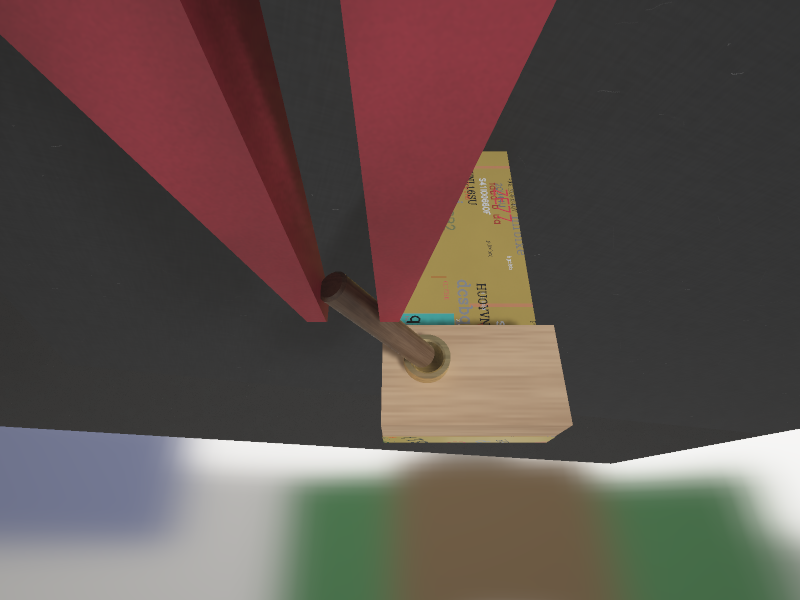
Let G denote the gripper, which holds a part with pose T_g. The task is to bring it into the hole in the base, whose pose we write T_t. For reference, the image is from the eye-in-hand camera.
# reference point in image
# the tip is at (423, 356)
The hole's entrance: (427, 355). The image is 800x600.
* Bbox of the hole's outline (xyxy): [410, 340, 443, 371]
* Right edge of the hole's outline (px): (443, 358)
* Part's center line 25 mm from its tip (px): (391, 331)
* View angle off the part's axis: 34°
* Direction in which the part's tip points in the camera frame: [0.49, 0.44, 0.75]
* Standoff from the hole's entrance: 2.1 mm
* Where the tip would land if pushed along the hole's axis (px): (423, 358)
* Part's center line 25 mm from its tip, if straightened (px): (427, 328)
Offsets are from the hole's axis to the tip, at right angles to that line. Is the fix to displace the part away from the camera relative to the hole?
Yes
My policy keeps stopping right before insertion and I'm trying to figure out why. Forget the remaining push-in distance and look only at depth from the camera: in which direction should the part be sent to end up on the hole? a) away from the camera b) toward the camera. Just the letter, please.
a
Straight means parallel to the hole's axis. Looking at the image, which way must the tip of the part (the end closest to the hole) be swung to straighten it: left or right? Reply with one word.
left
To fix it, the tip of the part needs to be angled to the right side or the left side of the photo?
It needs to be angled to the left side.
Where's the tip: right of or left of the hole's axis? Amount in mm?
1.2 mm left
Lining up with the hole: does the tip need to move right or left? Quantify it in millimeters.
1.2 mm right
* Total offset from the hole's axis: 1.7 mm
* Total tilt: 29°
